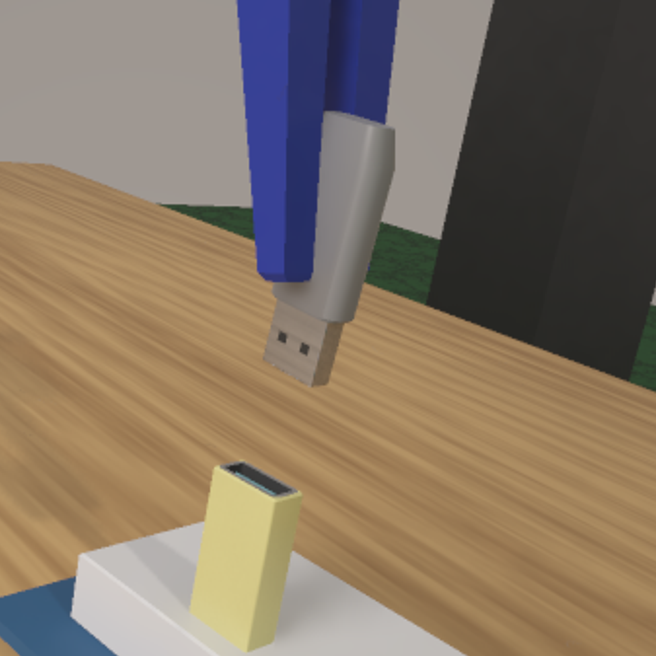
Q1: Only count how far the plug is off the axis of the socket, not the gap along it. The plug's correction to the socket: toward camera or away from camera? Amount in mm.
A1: Toward camera, 5.0 mm.

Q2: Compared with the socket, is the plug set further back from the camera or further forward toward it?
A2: Further back

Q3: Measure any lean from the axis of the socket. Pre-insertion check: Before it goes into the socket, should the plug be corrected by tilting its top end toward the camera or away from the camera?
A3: Its top end should be tilted 3° away from the camera.

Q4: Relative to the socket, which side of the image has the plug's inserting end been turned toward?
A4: Left

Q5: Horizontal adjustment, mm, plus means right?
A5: -2.8 mm

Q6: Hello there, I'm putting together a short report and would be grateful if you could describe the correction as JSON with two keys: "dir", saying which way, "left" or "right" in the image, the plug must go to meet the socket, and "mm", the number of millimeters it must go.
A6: {"dir": "left", "mm": 2.8}

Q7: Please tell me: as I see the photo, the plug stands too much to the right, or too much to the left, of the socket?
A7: Too much to the right
